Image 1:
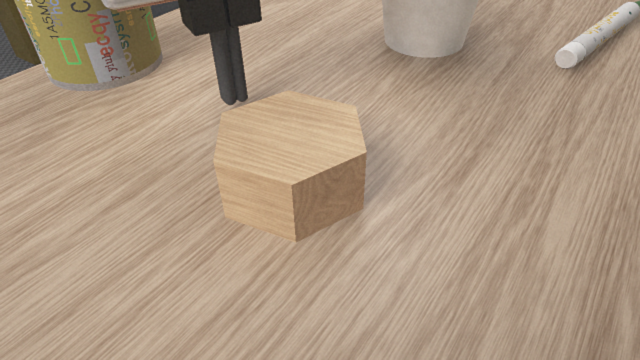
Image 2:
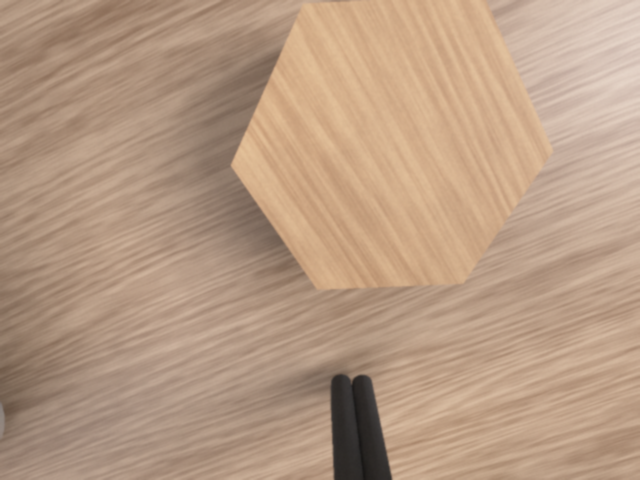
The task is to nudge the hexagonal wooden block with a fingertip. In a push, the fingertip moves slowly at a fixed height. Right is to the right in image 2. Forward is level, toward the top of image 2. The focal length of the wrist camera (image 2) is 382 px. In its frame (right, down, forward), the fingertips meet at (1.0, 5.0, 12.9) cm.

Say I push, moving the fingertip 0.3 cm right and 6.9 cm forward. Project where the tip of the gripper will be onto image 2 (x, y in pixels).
(368, 182)

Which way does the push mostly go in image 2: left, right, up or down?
up

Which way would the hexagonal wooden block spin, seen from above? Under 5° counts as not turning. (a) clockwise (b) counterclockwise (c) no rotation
c
